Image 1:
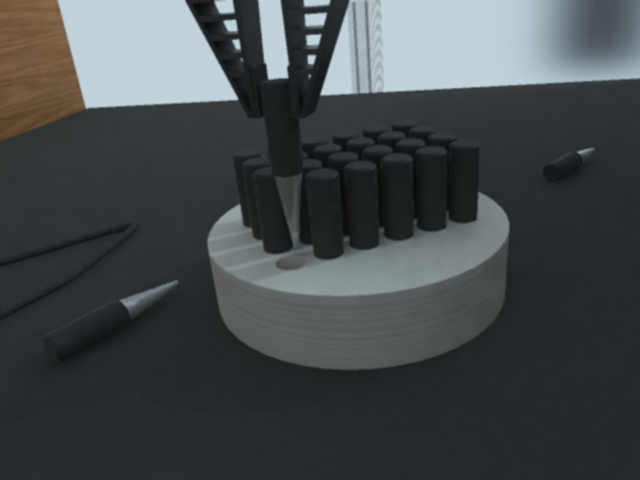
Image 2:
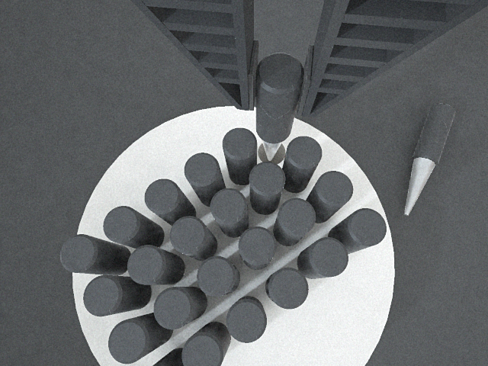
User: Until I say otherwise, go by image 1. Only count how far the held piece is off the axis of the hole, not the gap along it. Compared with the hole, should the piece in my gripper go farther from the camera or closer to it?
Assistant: It should go closer to the camera.
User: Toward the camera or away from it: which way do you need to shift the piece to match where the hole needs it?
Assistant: Toward
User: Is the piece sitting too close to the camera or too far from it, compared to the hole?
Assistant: Too far
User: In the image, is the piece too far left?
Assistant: No
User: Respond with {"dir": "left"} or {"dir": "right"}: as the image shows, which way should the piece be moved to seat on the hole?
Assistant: {"dir": "left"}
